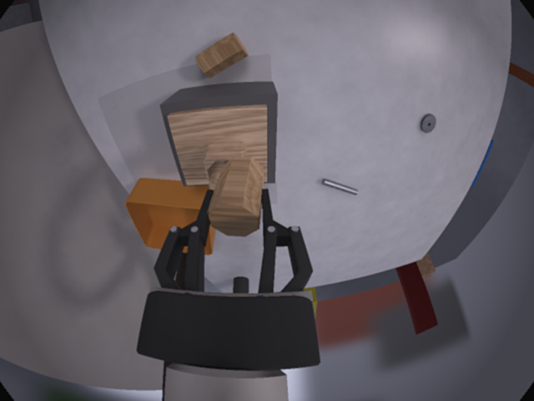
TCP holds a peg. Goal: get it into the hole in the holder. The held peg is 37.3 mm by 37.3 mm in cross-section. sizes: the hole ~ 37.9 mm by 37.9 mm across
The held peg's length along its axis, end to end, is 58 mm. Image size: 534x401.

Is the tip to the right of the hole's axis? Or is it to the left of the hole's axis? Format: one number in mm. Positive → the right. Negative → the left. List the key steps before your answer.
Tip at (243, 173), hole at (225, 175)
Gap along the axis ≈ 25.3 mm
Pushed straight in, it lands at (244, 158)
Its miss has a component of 17.1 px to the right
Scale that way ≈ 0.94 px/mm
Offset = 17.1 / 0.94 = 18.2 mm
=> 18.2
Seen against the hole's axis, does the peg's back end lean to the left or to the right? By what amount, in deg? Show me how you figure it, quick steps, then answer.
Tip at (243, 173)
50 mm back along its center line: (235, 214)
If it were straight, that would be at (240, 214)
The difference has a component of 5.4 px to the left
At about 1.34 px/mm, that's 5.4 / 1.34 = 4.0 mm
Its back end leans asin(4.0 / 50) = 5° that way, so its tip points to the right
=> 5° left
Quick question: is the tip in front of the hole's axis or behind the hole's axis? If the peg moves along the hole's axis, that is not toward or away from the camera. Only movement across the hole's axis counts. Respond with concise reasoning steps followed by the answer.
Tip at (243, 173), hole at (225, 175)
Gap along the axis ≈ 25.3 mm
Pushed straight in, it lands at (244, 158)
Its miss has a component of 19.6 px toward the viewer
Scale that way ≈ 0.77 px/mm
Offset = 19.6 / 0.77 = 25.5 mm
=> In front
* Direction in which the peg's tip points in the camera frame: [0.04, -0.71, 0.71]
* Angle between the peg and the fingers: 5°
